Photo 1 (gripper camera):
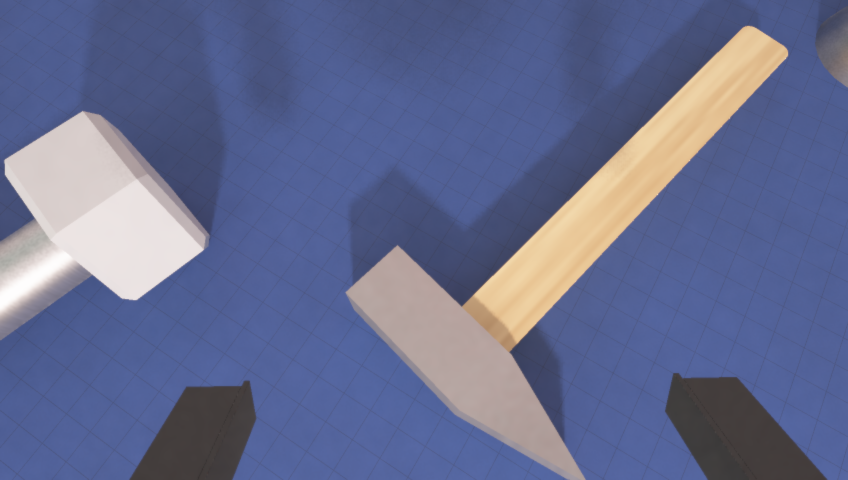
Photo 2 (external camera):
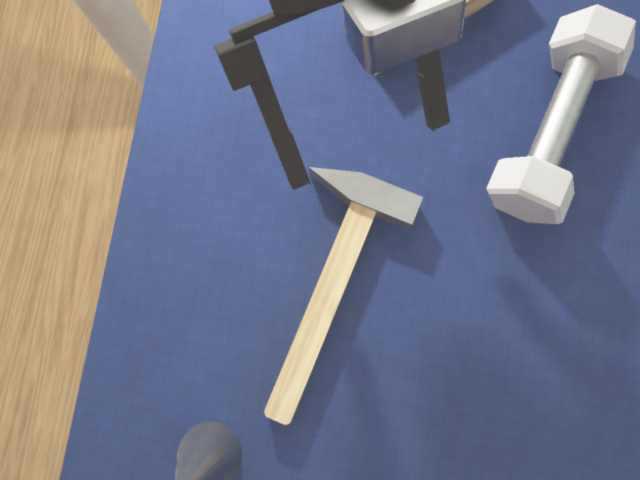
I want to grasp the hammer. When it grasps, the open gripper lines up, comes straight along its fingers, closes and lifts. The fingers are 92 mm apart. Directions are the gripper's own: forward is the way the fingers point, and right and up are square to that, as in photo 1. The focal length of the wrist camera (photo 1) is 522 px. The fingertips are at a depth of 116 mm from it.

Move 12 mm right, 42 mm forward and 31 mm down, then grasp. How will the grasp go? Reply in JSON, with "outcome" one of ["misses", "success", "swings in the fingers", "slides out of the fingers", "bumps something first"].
{"outcome": "success"}
